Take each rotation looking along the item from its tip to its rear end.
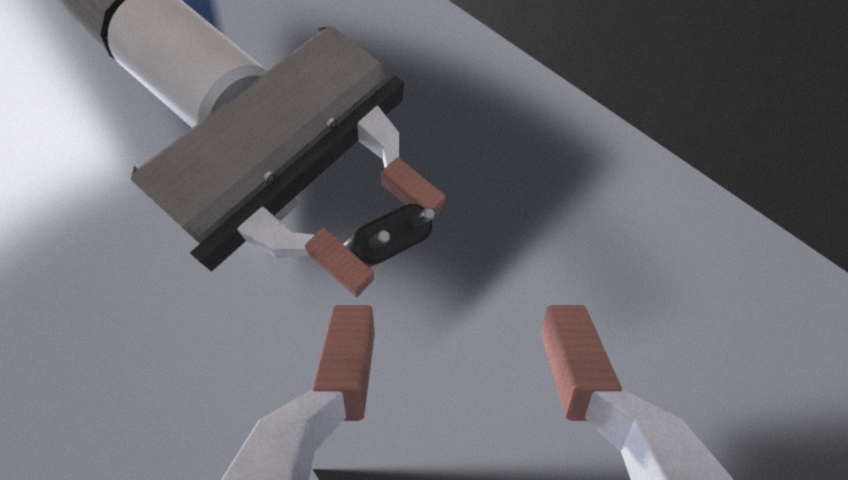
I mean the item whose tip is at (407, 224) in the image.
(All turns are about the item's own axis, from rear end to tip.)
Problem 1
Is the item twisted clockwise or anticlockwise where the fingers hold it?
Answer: clockwise
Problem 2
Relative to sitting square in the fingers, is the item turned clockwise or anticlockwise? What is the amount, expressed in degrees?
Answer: 18° clockwise
